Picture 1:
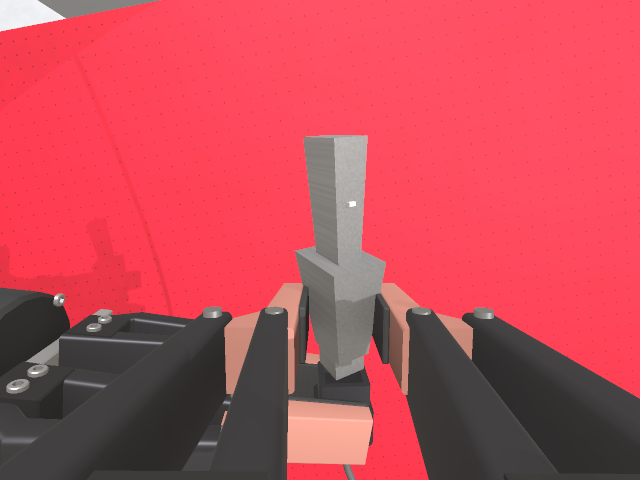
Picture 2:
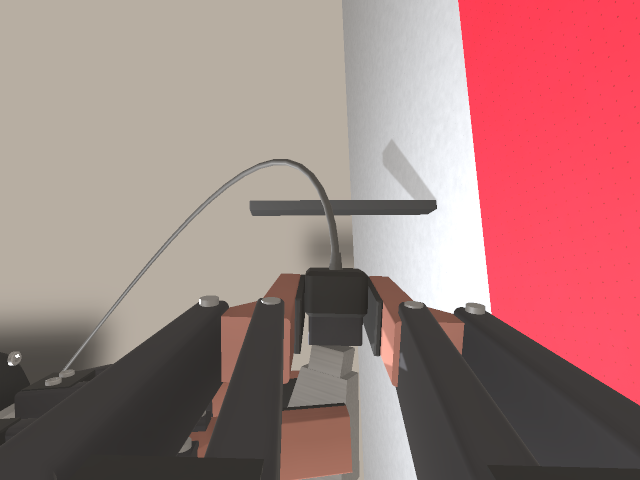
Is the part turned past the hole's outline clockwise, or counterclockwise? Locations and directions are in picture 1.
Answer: counterclockwise

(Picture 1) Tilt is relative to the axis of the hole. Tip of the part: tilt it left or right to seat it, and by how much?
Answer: Left by 2°

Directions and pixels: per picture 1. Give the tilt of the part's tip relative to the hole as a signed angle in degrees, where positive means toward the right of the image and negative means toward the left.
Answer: +2°

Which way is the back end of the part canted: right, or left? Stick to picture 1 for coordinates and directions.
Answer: It's canted left.

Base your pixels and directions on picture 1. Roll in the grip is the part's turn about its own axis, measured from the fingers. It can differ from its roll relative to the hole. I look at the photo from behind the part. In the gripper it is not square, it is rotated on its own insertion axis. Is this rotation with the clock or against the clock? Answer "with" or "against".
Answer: against

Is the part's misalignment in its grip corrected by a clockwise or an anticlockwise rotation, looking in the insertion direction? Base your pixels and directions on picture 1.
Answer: Clockwise

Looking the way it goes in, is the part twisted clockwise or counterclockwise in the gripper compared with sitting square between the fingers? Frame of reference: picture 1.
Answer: It's twisted counterclockwise in the gripper.

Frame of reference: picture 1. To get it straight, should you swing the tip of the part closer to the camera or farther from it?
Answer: closer
